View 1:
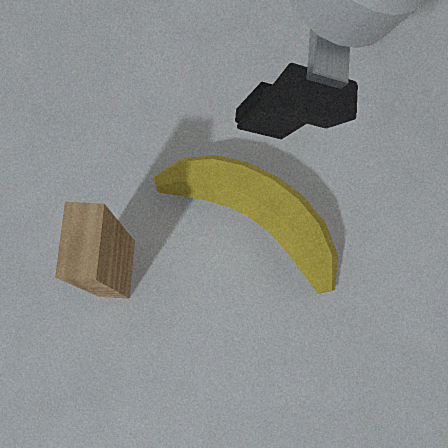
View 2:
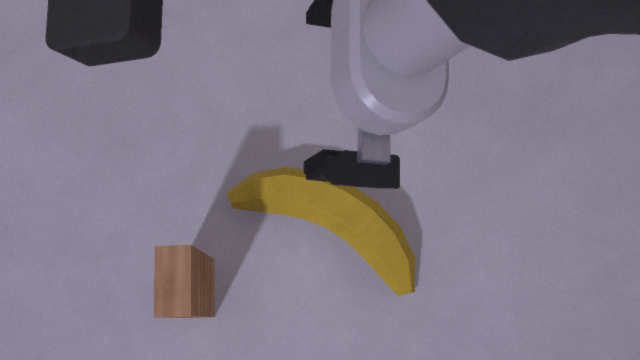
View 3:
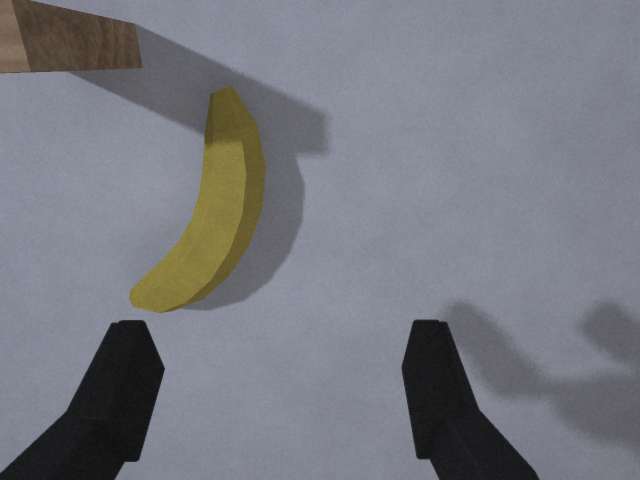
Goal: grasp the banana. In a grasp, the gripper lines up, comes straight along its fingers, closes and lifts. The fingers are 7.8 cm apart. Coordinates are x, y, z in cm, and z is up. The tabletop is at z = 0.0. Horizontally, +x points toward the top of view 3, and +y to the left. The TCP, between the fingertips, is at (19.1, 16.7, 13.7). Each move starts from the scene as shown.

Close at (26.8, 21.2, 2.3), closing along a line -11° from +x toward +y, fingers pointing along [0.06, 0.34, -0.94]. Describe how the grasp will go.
A finger hits the banana on the way in.

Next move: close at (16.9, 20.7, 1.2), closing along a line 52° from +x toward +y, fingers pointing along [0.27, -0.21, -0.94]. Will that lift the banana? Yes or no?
Yes

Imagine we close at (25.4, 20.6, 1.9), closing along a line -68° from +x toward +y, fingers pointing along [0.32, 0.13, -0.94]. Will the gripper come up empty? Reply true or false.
true

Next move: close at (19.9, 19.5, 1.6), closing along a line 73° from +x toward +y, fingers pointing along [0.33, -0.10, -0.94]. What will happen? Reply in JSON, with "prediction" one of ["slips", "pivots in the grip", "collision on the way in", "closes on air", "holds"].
{"prediction": "holds"}

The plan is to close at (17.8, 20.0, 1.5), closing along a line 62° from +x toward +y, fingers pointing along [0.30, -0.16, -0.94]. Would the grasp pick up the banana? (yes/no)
yes

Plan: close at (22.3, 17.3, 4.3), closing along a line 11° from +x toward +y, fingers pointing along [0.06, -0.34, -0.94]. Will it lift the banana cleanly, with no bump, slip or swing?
No.

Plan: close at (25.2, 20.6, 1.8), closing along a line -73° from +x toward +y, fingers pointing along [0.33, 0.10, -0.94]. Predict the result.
It slips out of the fingers as they lift.

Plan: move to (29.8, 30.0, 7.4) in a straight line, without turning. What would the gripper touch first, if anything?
The tall block

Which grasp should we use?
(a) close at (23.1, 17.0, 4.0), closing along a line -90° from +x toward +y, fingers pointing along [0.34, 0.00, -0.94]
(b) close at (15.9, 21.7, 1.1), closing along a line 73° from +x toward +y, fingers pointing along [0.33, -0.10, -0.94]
(b)
